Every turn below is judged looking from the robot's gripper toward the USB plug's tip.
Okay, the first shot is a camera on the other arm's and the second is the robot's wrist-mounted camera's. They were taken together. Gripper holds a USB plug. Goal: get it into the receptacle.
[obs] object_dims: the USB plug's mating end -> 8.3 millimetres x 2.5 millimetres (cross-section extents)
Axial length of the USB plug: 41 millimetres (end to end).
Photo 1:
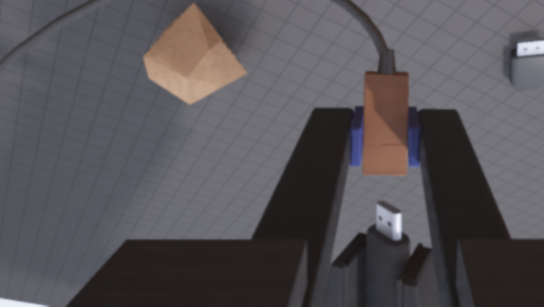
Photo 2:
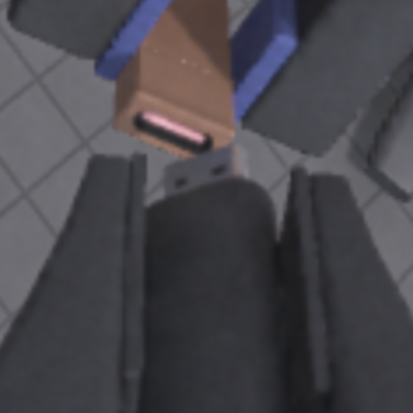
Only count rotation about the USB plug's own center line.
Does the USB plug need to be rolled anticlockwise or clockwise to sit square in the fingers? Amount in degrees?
28.1 degrees clockwise
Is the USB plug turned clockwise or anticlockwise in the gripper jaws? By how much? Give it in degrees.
28.1 degrees anticlockwise
